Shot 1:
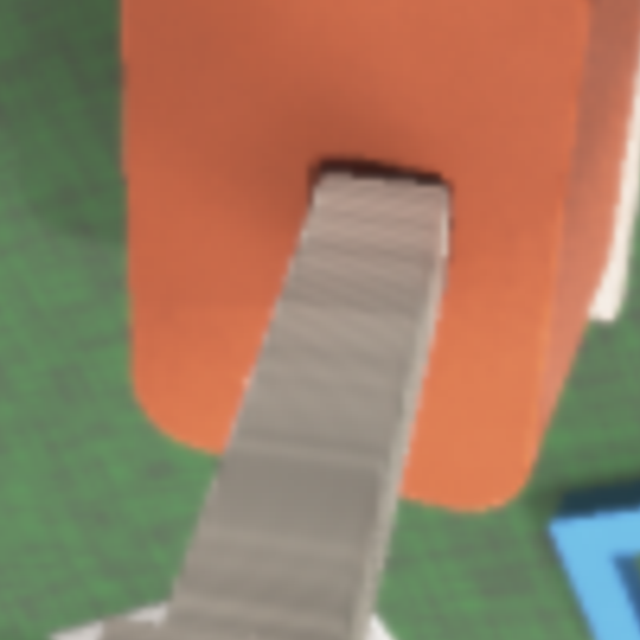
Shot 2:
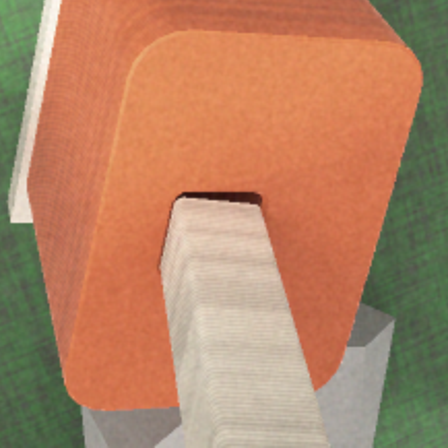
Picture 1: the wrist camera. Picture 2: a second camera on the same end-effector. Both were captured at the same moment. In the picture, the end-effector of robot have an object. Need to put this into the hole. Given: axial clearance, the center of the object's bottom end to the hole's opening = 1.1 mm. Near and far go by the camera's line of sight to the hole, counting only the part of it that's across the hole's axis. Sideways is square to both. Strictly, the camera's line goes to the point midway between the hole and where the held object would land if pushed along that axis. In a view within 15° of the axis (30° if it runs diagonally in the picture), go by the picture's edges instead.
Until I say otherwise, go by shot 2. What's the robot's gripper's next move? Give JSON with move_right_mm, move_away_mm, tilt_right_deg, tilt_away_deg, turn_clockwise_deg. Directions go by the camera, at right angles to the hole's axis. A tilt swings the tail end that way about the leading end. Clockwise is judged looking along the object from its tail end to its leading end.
{"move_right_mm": 0.5, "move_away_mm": 0.5, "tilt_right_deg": 6, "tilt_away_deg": 6, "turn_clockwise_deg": 0}
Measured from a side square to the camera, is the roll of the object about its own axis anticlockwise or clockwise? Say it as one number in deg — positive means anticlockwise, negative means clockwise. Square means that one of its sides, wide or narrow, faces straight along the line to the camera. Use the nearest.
-22
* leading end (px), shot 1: x=381, y=237
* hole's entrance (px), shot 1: x=377, y=229
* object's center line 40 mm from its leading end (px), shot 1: x=296, y=539
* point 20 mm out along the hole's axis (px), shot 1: x=303, y=346
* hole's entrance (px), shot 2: x=213, y=234
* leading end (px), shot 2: x=210, y=239
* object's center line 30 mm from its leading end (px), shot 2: x=249, y=422
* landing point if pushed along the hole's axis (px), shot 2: x=208, y=234
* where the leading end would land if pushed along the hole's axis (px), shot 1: x=385, y=231
